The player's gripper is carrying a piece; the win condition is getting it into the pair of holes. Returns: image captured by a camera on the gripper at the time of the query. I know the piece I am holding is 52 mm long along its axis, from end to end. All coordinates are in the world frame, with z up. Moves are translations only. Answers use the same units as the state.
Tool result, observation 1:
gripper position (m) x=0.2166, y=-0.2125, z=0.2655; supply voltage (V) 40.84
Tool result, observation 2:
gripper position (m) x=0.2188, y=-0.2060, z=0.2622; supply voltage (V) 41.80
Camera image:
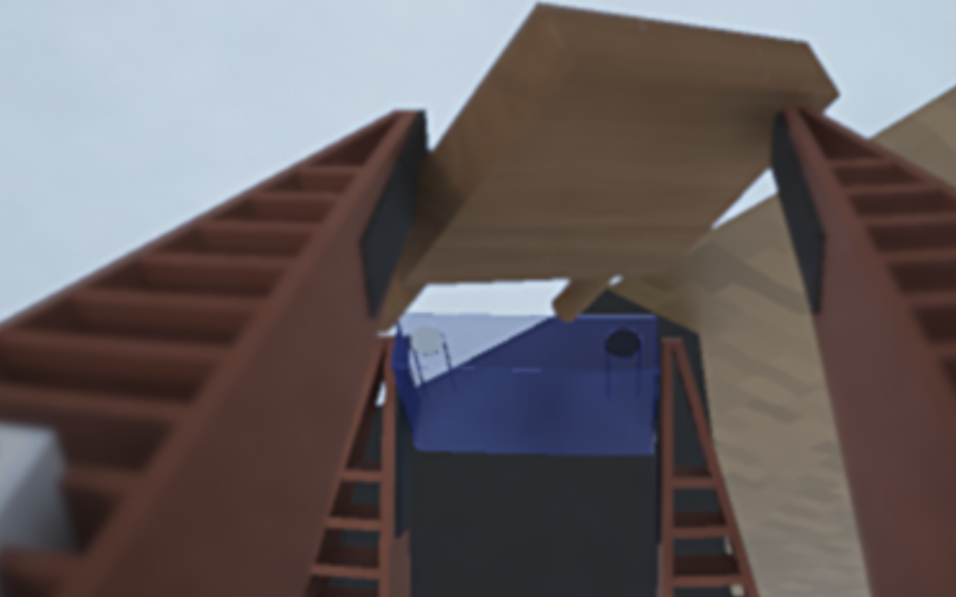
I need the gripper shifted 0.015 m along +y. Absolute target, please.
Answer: x=0.2188, y=-0.1910, z=0.2622

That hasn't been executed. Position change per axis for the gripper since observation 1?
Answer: x=0.0022, y=0.0065, z=-0.0033
